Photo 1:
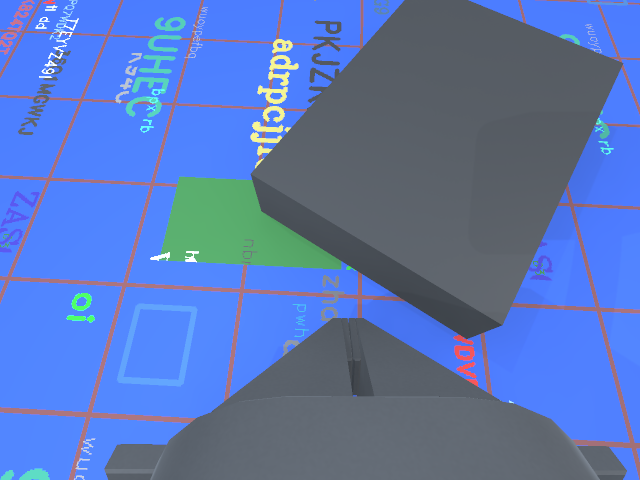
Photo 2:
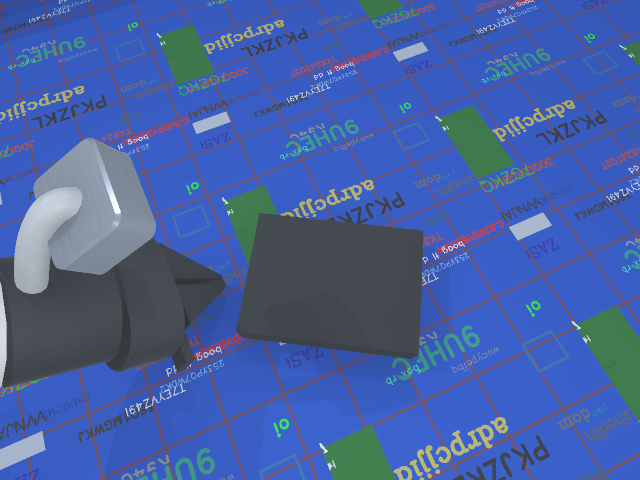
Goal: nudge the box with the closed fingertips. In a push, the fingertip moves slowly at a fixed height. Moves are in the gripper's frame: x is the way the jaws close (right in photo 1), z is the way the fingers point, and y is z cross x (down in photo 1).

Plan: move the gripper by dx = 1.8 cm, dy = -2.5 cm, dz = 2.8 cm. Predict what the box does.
It slides along with almost no turn.
